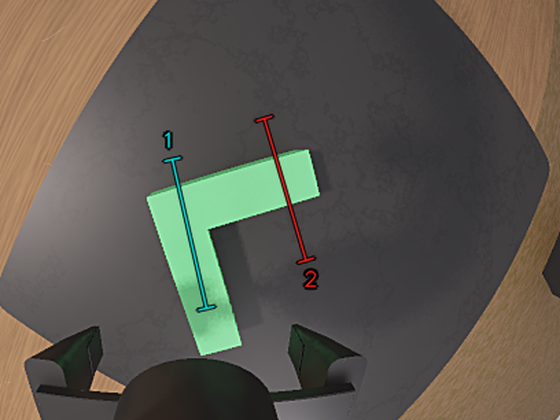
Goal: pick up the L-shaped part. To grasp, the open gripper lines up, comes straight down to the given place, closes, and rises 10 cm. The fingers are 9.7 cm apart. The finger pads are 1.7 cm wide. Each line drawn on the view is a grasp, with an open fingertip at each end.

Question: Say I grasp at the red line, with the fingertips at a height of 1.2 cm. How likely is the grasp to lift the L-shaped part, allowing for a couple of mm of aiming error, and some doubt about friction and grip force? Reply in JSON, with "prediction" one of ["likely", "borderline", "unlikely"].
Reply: {"prediction": "likely"}
